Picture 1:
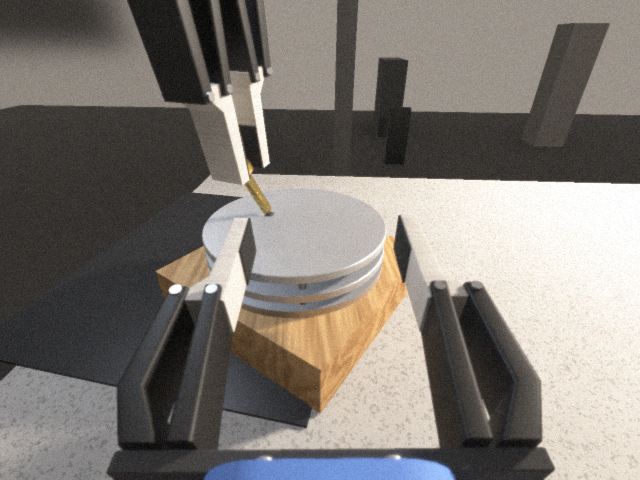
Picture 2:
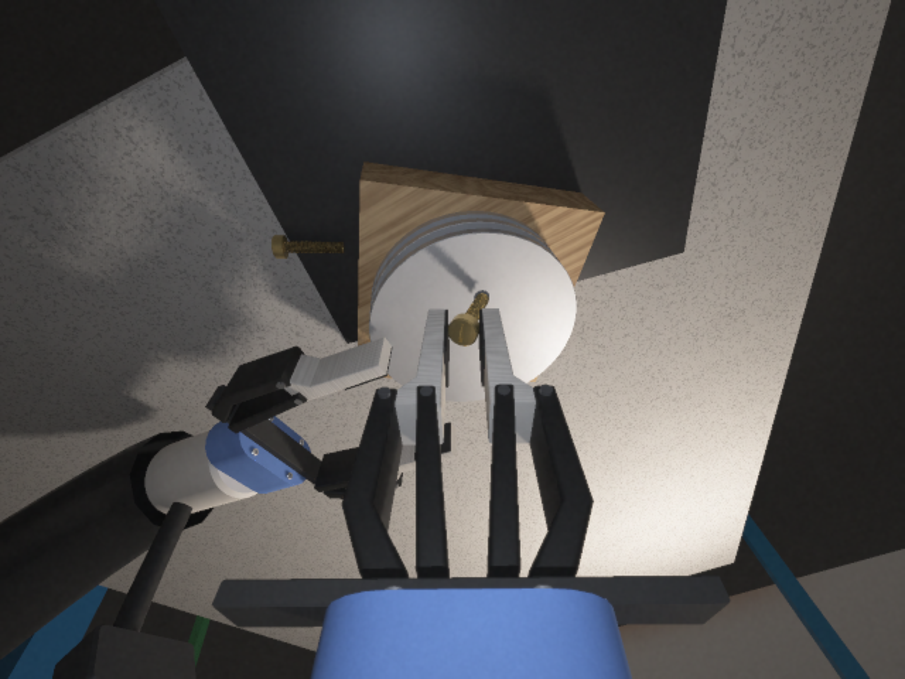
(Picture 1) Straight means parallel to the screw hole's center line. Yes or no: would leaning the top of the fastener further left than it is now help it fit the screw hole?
no
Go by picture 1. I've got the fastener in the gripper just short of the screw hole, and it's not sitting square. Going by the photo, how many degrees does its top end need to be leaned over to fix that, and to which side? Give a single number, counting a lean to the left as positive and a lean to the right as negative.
-22°
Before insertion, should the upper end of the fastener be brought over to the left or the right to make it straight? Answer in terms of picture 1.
right
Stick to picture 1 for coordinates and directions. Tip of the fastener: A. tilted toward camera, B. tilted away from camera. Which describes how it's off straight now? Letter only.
B
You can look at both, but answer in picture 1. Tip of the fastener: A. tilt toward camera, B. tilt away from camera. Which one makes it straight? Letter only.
A
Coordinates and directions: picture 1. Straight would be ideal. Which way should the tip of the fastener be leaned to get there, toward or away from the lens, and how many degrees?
Toward the lens, 15°
